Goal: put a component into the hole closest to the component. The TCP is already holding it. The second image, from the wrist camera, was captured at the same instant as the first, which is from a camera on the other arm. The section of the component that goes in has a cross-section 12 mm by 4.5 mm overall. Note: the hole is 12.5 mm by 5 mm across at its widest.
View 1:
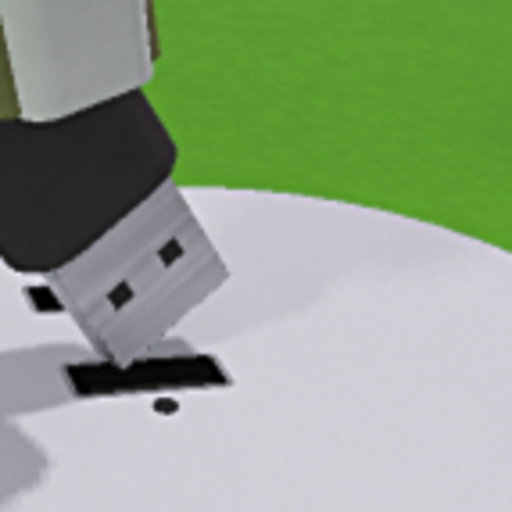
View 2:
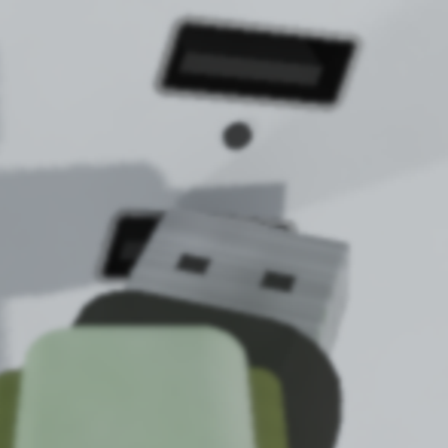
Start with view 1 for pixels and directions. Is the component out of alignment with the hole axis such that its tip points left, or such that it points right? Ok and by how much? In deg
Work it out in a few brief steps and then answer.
Tip at (164,315)
10 mm back along its center line: (105,226)
If it were straight, that would be at (174,203)
The difference has a component of 67.0 px left
At about 12.93 px/mm, that's 67.0 / 12.93 = 5.2 mm
Its back end leans asin(5.2 / 10) = 31° that way, so its tip points right
So: right, 31°
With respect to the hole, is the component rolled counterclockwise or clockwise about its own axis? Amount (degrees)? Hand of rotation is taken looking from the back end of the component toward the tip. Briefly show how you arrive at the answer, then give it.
Across its tip, its midline runs from (109,363) to (218,268)
Matched to the hole, that would run from (102,355) to (227,276)
So it's rolled about 16° counterclockwise
So: counterclockwise, 16°
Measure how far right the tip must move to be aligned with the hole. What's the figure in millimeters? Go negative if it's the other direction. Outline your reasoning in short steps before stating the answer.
Tip at (164,315), hole at (146,374)
Gap along the axis ≈ 3.7 mm
Pushed straight in, it lands at (160,354)
Its miss has a component of 12.7 px right
Scale that way ≈ 12.3 px/mm
Offset = 12.7 / 12.3 = 1.0 mm
So: -1.0
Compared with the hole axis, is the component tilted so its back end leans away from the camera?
no
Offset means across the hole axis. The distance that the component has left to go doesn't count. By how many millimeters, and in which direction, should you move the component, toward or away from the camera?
3.6 mm toward the camera
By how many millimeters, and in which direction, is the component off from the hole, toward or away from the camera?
3.6 mm away from the camera
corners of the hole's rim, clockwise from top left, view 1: (63,366), (210,354), (229,384), (78,396)
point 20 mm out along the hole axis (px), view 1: (166,143)
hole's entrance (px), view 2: (197,251)
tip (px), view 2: (257,253)
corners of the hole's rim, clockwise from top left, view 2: (119,214), (292,226), (271,286), (99,277)
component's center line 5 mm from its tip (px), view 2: (237,299)
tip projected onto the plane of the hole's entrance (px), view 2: (239,215)
